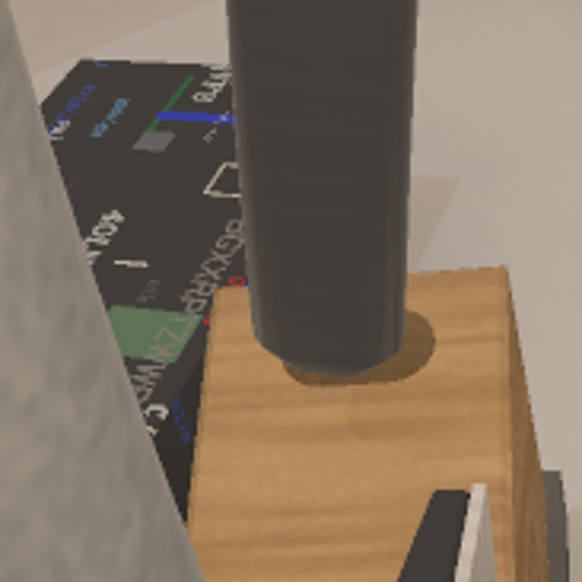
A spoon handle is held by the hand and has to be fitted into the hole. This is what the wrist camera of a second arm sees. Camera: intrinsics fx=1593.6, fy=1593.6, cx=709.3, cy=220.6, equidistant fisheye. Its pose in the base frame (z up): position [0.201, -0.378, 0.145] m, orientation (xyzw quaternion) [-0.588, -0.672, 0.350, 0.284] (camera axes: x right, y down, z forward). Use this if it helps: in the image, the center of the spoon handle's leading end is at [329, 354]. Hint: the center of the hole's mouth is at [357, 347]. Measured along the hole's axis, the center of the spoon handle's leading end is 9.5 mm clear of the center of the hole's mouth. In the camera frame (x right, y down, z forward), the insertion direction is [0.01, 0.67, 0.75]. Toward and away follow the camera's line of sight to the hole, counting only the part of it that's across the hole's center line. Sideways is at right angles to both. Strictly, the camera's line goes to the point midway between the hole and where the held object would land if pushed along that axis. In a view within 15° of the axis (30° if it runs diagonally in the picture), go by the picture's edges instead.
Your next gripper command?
Swing the spoon handle's tail end 9° left and 5° farther from the camera, pivoting on its leading end. Roll it 6° counterclockwise, as seen from its tail end. Shift the spoon handle 3 mm right and 8 mm farther from the camera. Then guide it straight in.

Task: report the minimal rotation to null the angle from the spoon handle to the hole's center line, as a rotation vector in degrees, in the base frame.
[10, 0, -2]

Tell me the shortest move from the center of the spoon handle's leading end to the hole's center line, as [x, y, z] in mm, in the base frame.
[-7.8, -1.5, 1.6]

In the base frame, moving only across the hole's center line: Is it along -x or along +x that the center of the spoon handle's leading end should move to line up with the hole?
-x
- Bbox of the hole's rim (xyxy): [281, 308, 434, 386]
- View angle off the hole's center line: 39°
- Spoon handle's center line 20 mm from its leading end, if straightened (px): [281, 200]
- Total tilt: 10°
